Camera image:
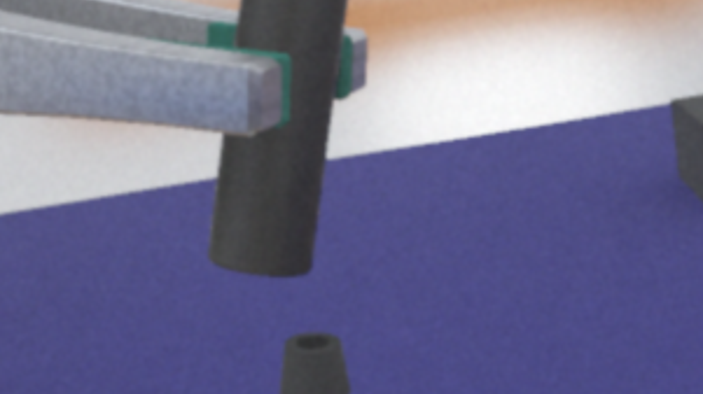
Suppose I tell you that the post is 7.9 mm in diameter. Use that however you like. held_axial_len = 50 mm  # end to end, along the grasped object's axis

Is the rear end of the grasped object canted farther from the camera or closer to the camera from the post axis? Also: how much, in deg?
farther, 7°
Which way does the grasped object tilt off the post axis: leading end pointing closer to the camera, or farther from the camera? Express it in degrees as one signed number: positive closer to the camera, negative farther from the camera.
7
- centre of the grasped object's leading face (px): (259, 265)
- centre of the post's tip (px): (312, 342)
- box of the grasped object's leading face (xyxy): [207, 253, 311, 278]
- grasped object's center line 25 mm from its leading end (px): (290, 27)
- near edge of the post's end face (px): (313, 353)
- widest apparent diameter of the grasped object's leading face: 105 px
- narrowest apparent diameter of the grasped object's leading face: 21 px
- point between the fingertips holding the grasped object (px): (319, 79)
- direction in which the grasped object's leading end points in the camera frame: [-0.14, 0.99, 0.08]
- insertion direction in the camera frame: [0.00, 0.98, 0.22]
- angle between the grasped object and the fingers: 91°
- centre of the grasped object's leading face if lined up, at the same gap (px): (309, 260)
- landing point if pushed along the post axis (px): (264, 347)
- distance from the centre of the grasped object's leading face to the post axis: 5.3 mm
